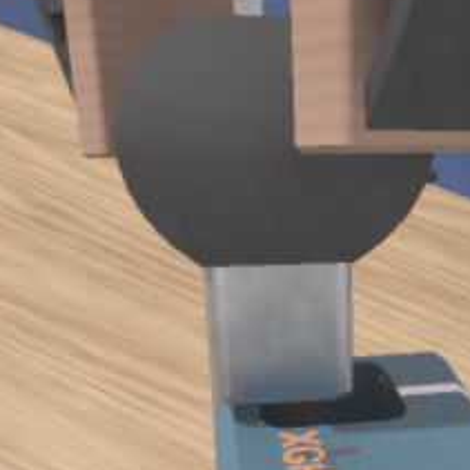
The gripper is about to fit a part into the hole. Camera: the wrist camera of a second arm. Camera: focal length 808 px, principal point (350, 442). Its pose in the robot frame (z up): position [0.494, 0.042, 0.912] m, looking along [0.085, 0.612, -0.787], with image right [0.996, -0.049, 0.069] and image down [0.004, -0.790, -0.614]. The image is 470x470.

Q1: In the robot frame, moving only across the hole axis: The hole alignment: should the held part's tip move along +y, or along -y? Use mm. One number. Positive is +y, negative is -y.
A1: 0.5
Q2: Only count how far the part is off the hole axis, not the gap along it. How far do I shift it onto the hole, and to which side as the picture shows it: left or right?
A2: 4.9 mm to the right
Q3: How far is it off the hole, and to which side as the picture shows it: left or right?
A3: 4.9 mm to the left
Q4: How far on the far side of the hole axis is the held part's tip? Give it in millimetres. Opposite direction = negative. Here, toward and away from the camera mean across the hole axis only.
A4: -0.5
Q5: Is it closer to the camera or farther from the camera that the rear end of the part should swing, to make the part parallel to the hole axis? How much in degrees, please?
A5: closer, 10 degrees
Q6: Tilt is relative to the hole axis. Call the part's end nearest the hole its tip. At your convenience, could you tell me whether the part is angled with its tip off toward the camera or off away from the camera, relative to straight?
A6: Toward
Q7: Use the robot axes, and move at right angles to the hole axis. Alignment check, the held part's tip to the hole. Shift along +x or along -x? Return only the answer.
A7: +x
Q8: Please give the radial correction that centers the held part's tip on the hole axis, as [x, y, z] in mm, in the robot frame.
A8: [4.9, 0.5, 0.0]
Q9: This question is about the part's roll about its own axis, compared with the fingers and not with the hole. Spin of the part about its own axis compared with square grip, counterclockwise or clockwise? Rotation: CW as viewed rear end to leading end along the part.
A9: clockwise
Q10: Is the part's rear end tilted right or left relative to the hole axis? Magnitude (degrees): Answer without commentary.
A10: 0 degrees
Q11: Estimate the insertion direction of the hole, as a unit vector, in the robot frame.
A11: [0.04, -0.40, -0.92]
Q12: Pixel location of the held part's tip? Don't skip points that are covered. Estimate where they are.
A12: (280, 384)
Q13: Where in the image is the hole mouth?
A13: (327, 392)
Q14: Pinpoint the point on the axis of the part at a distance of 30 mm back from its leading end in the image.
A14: (266, 67)
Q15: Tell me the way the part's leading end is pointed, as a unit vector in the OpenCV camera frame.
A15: [0.01, 0.94, 0.33]
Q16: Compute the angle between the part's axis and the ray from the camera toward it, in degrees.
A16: 75 degrees
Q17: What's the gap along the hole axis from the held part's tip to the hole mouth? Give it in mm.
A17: 1.3 mm
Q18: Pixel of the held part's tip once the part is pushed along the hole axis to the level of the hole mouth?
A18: (280, 395)
